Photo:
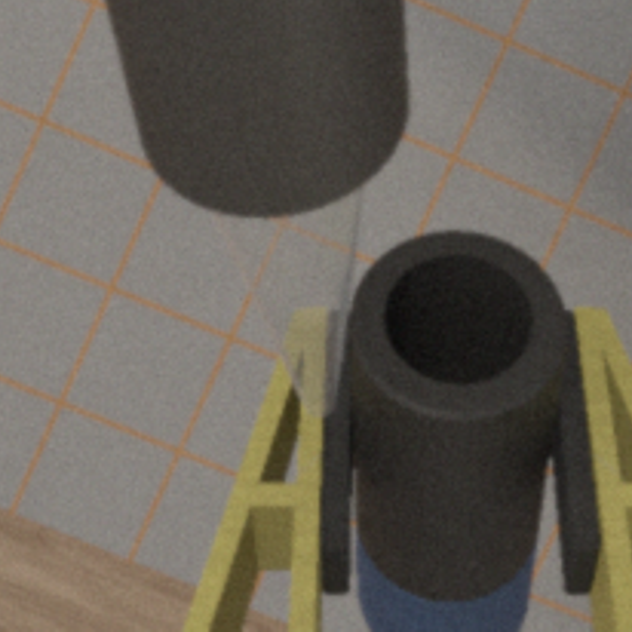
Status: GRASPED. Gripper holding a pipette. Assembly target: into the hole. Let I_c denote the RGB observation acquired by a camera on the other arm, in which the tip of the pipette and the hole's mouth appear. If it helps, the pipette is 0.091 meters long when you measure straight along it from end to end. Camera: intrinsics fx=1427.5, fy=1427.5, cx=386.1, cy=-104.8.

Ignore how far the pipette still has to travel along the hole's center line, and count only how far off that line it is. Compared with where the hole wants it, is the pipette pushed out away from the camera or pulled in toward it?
Pulled in

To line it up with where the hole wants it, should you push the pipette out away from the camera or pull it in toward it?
Push out

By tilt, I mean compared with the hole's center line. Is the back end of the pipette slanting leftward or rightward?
It slants leftward.

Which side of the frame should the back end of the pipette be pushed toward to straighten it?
Right

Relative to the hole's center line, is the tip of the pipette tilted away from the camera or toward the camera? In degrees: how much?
away, 1 degree

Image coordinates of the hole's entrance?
[458, 316]

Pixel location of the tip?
[320, 403]

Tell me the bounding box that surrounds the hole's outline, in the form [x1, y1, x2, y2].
[384, 255, 533, 383]

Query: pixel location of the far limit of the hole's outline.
[456, 254]

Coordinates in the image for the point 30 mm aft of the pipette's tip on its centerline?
[276, 118]

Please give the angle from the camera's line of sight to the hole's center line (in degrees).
34 degrees

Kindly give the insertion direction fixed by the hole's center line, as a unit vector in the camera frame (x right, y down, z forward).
[0.00, 0.77, 0.64]

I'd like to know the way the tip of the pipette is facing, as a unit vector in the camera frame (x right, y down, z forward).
[0.05, 0.75, 0.66]

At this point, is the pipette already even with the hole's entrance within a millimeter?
no

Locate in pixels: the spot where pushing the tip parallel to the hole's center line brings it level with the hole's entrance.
[323, 470]

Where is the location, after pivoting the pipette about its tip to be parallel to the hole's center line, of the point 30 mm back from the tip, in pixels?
[303, 109]
